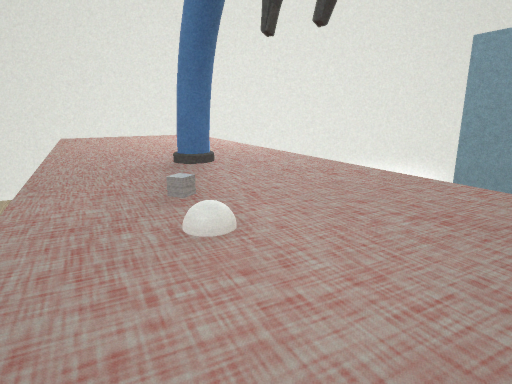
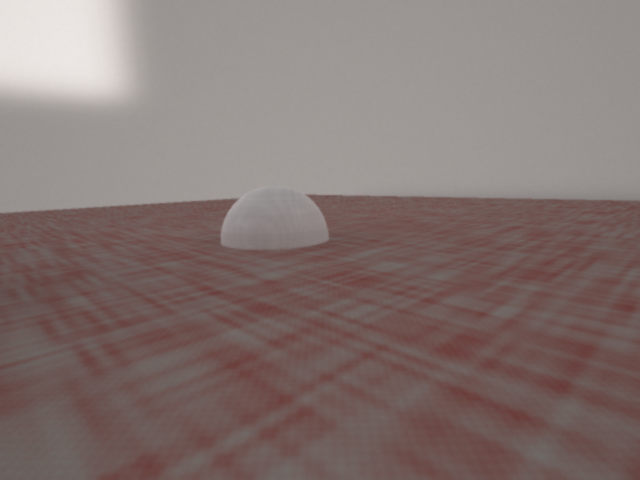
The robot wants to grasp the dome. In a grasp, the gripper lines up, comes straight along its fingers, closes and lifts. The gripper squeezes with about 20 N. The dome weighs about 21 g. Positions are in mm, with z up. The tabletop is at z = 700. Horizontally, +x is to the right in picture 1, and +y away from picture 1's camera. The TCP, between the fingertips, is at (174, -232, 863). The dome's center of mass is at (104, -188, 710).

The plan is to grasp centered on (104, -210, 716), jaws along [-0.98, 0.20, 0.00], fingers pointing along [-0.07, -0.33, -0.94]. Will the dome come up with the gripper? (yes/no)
no
